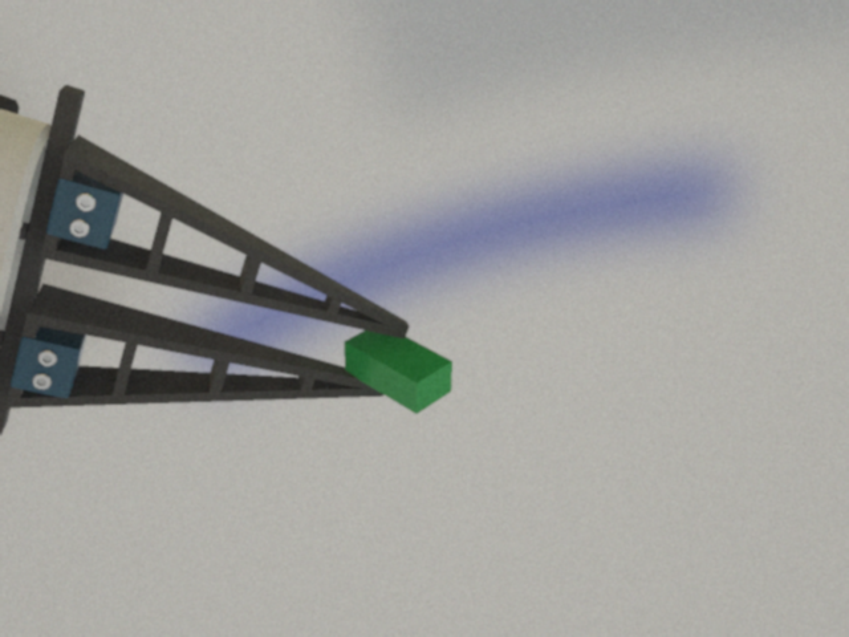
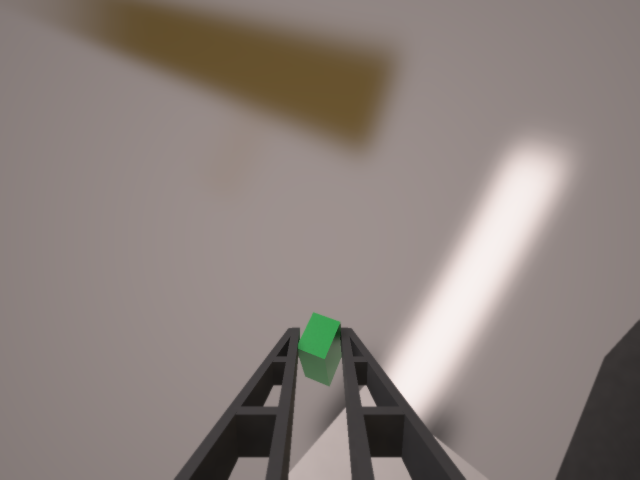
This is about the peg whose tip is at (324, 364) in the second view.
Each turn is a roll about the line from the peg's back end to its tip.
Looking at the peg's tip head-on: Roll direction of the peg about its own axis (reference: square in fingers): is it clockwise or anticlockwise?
Anticlockwise
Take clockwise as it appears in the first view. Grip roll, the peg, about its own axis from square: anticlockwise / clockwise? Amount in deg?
23° anticlockwise
